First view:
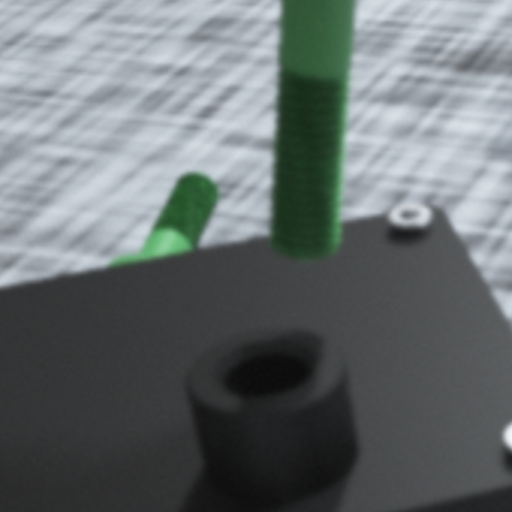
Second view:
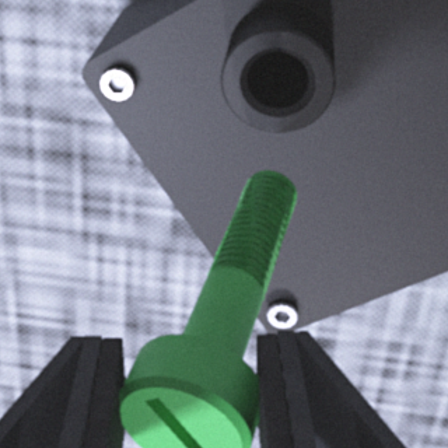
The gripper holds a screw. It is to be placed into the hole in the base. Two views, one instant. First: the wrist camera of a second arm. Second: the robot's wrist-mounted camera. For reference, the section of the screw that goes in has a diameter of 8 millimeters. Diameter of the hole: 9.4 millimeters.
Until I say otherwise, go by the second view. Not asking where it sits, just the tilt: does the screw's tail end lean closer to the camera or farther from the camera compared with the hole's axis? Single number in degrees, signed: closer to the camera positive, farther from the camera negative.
-7

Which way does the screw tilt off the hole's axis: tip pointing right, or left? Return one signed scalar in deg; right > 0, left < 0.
10

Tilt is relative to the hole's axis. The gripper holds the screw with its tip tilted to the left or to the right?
The tip is tilted to the right.

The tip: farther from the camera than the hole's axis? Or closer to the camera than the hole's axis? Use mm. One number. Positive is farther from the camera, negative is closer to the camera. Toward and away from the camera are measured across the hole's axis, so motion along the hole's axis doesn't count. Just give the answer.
14

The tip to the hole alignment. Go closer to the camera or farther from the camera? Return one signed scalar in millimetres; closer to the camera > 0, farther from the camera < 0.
14
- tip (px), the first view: [303, 245]
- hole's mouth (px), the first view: [265, 368]
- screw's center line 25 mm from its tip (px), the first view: [317, 25]
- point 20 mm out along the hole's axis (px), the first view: [232, 200]
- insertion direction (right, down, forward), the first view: [0.04, 0.78, 0.62]
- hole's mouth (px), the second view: [277, 83]
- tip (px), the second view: [272, 190]
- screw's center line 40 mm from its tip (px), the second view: [186, 414]
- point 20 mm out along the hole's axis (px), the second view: [270, 148]
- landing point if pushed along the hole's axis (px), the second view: [274, 166]
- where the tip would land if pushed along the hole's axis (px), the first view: [312, 299]

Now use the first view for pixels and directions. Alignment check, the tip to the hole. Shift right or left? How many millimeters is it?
left, 6 mm

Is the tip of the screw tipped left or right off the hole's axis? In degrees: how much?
left, 12°

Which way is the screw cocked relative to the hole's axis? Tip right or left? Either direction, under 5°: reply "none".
left
